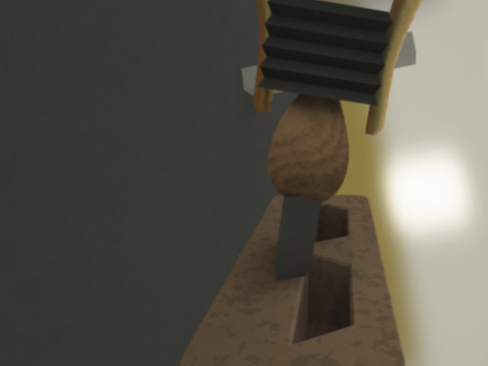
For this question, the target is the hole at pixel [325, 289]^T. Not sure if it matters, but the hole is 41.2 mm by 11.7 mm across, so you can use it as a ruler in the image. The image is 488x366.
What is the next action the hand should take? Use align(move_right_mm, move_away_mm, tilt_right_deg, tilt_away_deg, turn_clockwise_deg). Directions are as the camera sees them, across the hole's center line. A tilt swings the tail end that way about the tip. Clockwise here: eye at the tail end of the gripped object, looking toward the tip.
align(7.9, -17.4, -8, 3, 2)
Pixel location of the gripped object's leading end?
(295, 255)
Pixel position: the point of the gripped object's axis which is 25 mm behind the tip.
(308, 171)
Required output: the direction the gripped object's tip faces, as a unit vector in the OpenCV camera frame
[-0.16, 0.97, 0.18]
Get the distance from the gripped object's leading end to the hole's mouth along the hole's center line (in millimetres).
1.2
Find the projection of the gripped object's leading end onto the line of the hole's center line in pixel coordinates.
(325, 284)
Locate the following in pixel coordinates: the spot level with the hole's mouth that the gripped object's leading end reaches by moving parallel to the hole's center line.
(295, 259)
